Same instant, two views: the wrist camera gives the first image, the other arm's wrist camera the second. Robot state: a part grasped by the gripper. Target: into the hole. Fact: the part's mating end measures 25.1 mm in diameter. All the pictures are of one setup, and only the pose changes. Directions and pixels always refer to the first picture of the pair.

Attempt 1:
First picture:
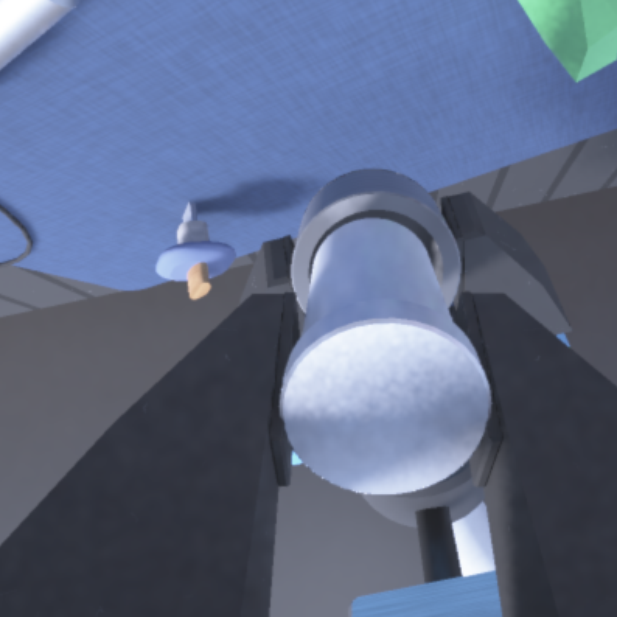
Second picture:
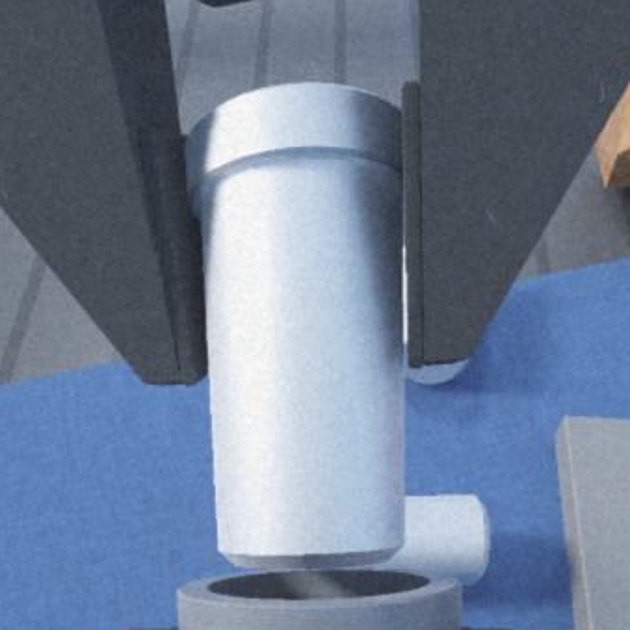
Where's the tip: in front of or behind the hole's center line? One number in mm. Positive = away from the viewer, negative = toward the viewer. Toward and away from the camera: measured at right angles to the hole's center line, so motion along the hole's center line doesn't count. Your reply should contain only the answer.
-2.0
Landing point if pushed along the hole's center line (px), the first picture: (371, 267)

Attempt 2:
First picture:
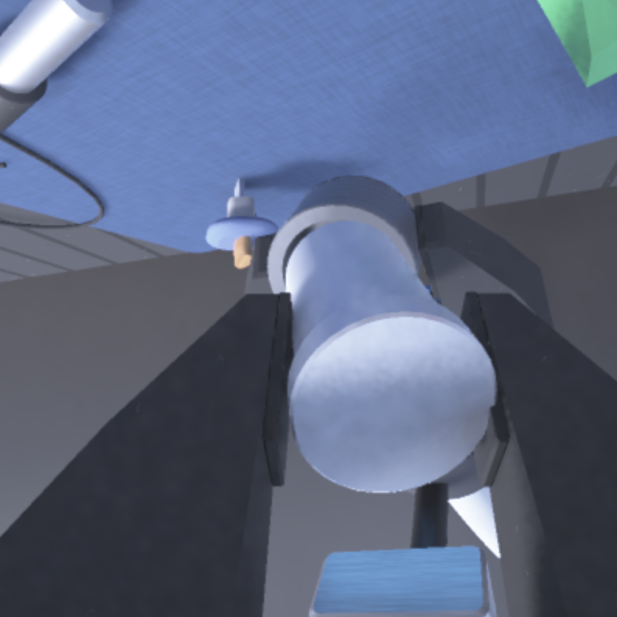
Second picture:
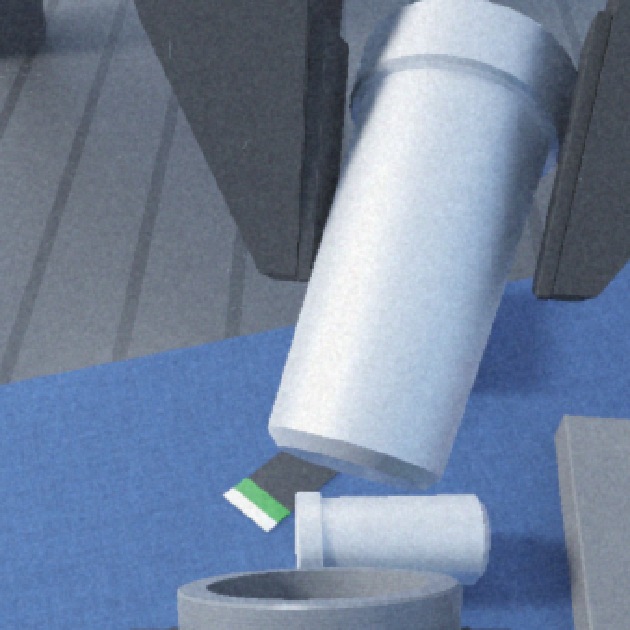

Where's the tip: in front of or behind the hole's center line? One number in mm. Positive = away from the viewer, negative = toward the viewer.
-8.7
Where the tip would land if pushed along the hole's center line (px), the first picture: (354, 247)

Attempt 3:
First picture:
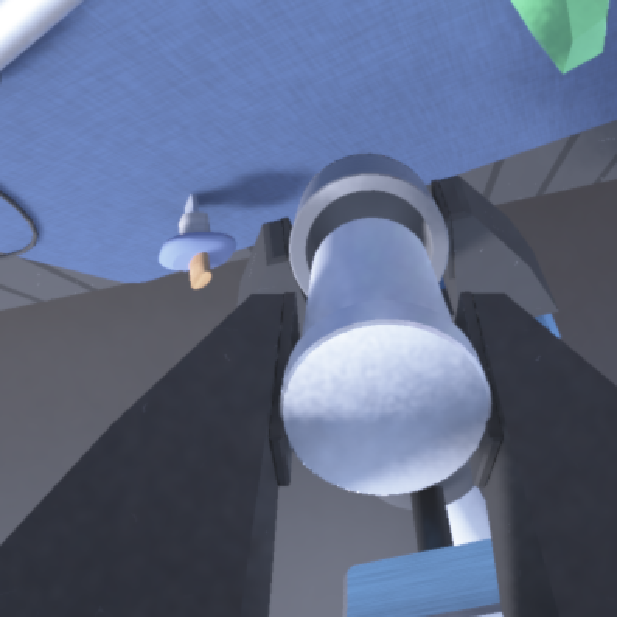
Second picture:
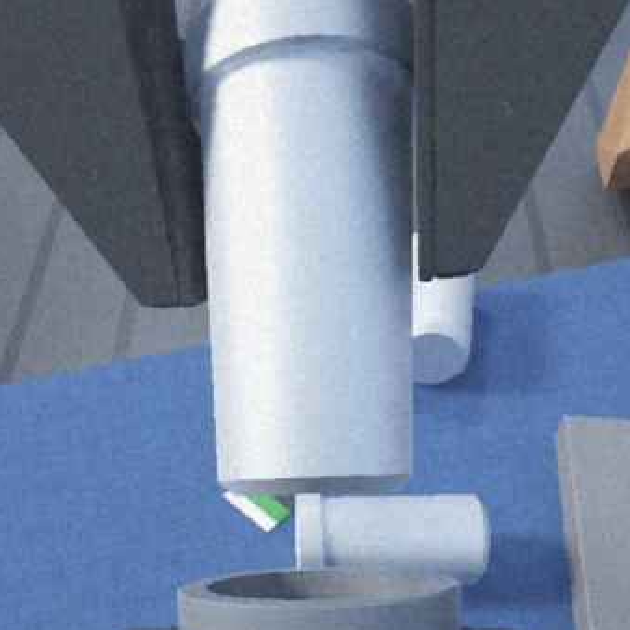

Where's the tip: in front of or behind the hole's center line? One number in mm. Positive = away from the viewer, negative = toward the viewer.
0.0
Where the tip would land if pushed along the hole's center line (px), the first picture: (368, 252)

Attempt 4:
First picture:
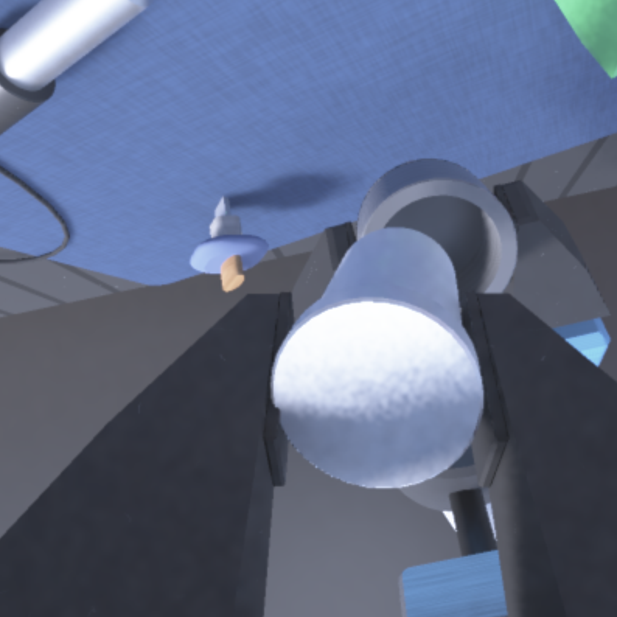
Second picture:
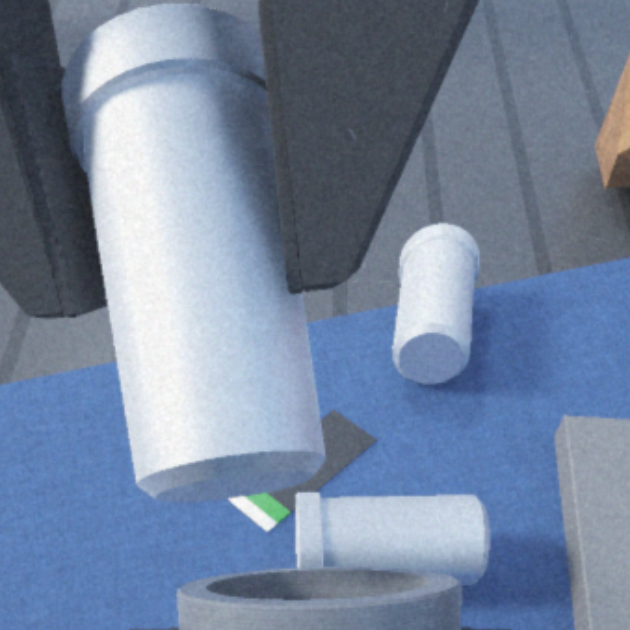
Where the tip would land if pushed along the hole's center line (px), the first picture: (392, 261)
